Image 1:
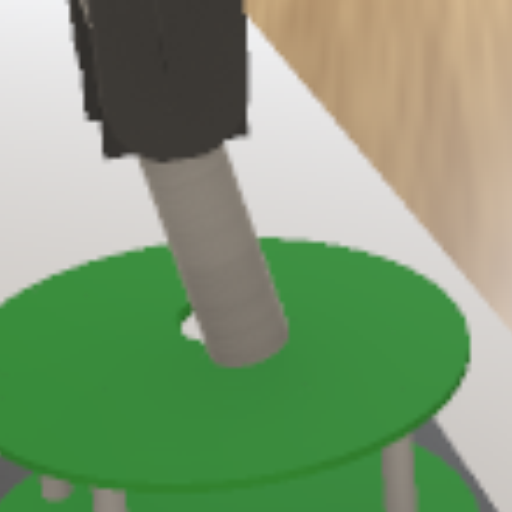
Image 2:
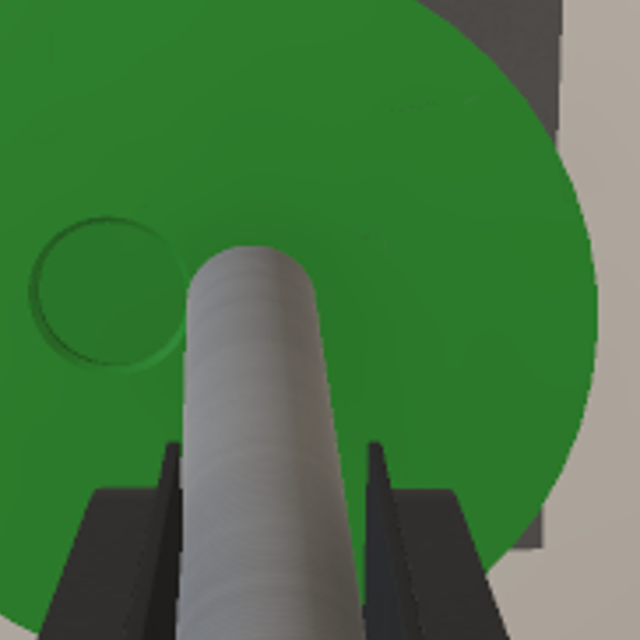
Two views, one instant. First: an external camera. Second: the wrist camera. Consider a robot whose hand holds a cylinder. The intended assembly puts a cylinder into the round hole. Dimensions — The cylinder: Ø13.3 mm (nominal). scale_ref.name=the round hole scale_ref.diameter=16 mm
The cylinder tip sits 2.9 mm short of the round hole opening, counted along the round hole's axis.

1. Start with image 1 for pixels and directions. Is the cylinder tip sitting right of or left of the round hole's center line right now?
Right
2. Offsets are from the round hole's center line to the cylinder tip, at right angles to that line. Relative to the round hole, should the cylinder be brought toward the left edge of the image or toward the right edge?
It should be brought toward the left edge.
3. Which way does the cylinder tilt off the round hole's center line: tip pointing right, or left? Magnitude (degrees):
12.4° right
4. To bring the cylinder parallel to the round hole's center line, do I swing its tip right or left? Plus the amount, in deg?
12.4° left
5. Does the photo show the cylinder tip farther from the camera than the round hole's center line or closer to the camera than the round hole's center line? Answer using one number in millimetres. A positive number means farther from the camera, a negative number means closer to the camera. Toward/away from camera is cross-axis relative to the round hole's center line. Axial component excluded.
-14.7
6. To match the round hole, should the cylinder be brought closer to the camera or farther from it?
Farther
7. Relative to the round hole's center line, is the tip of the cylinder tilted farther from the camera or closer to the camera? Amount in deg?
5.0° farther
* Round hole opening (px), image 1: (228, 317)
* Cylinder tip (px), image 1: (249, 341)
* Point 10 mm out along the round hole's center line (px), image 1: (223, 262)
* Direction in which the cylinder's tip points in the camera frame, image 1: [0.29, 0.81, 0.51]
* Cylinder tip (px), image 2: (251, 302)
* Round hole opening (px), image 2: (111, 297)
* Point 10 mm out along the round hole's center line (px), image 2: (98, 324)
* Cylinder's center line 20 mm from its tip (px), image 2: (257, 409)
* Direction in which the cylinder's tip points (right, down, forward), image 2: [-0.06, -0.53, 0.85]
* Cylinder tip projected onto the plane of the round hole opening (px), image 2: (251, 295)
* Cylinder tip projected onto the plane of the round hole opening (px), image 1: (250, 357)
